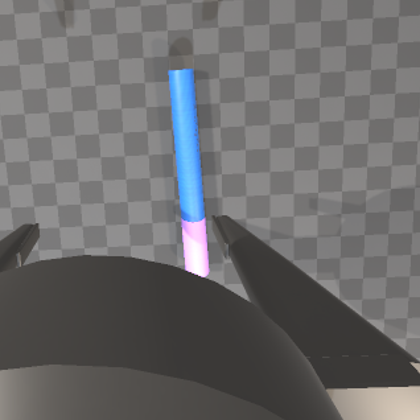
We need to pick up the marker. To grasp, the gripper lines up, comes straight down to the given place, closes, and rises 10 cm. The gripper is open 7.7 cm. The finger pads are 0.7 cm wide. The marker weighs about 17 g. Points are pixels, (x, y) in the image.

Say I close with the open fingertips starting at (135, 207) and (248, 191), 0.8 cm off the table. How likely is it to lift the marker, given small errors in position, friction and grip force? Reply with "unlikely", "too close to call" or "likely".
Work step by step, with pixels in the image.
Way in: clear.
The fingers overlap it by 0.8 cm from their tips.
Width at the pads: 1.5 cm
Once gripped, the pads press on it about 5° from head-on.
Weight: about 17 g
Center of mass: (189, 174), 1.7 cm horizontally from the middle of where it's gripped
The pads can hold that.
Answer: likely
